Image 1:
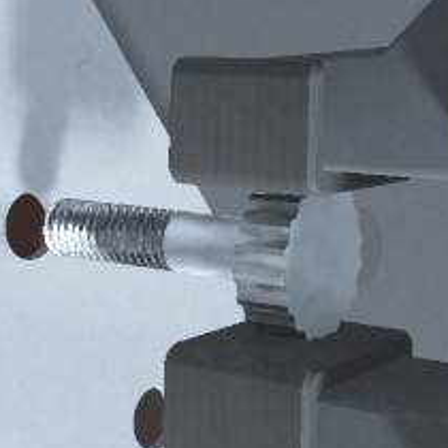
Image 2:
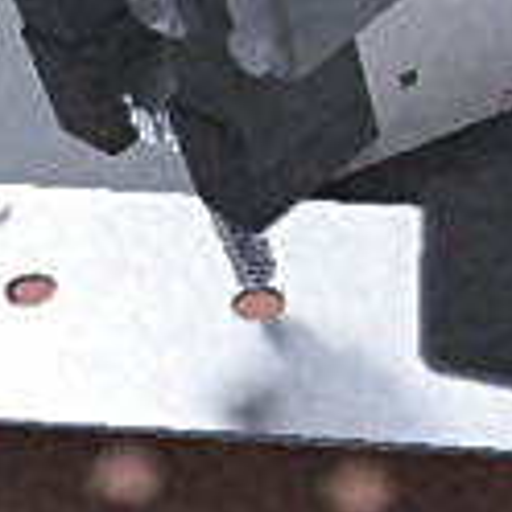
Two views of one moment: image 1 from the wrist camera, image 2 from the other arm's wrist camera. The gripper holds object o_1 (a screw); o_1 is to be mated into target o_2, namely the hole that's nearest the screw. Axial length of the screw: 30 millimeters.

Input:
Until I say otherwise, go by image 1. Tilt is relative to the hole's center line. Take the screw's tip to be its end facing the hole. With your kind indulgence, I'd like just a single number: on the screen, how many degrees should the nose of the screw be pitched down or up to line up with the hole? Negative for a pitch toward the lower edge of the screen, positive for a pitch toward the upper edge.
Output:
-4°
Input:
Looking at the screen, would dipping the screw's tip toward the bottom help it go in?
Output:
Yes
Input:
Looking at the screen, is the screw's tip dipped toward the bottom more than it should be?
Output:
No
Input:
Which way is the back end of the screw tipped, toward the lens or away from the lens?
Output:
Away from the lens
